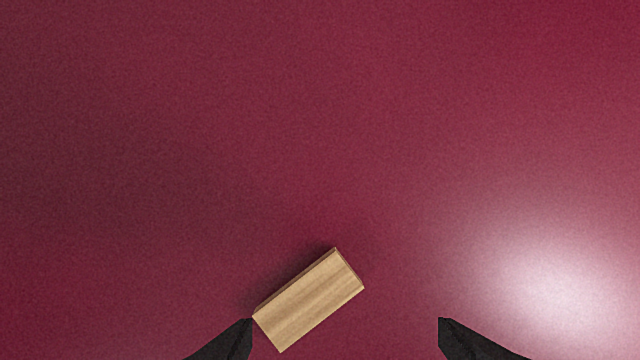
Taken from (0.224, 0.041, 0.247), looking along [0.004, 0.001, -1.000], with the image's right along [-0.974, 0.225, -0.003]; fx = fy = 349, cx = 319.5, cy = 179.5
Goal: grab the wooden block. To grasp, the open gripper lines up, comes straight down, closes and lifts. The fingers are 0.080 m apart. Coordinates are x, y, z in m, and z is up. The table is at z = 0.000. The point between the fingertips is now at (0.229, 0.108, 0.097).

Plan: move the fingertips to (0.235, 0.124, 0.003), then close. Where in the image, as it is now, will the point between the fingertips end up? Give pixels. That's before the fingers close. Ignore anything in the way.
(332, 297)

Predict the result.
A finger hits the wooden block on the way in.

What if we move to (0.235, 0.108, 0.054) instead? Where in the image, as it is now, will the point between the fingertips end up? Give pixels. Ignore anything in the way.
(328, 301)

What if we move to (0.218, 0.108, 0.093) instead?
(368, 322)
